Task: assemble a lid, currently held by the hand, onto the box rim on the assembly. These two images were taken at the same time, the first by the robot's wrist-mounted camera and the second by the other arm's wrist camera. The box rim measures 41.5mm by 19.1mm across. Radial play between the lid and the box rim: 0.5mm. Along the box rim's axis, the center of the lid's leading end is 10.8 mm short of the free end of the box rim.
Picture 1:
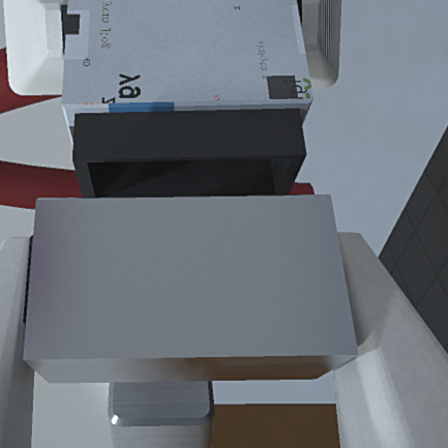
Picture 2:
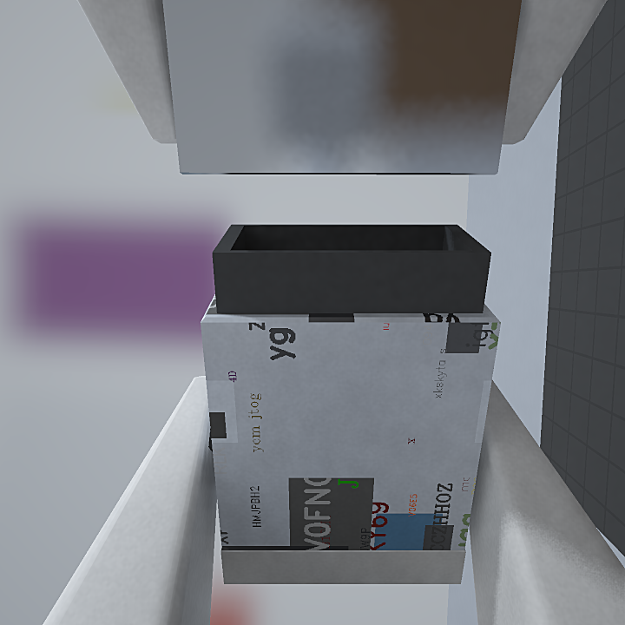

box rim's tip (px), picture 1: [187, 181]
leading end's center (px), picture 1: [180, 223]
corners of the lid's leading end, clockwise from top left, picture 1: [36, 197], [330, 193], [297, 245], [57, 248]
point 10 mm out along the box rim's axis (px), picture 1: [189, 230]
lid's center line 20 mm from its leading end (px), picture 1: [185, 341]
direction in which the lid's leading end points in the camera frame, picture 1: [-0.01, -0.88, 0.47]
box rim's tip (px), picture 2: [347, 236]
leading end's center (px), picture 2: [335, 165]
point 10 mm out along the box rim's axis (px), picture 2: [349, 174]
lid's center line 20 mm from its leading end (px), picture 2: [338, 29]
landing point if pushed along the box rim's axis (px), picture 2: [334, 229]
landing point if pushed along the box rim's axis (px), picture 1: [177, 168]
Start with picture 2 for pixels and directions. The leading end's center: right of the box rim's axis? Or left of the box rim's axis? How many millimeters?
left, 2.2 mm
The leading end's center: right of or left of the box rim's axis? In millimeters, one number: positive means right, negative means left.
-2.2
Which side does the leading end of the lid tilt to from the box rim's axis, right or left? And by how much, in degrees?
0°
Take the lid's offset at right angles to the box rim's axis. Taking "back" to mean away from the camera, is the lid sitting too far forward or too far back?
too far back
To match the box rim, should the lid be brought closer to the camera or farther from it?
Closer
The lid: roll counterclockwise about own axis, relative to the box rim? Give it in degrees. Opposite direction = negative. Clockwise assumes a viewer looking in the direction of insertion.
-1
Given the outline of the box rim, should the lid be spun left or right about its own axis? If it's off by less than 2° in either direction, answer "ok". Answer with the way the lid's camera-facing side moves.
ok
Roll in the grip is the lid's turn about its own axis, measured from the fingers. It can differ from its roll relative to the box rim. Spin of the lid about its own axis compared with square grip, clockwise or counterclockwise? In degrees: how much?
0°
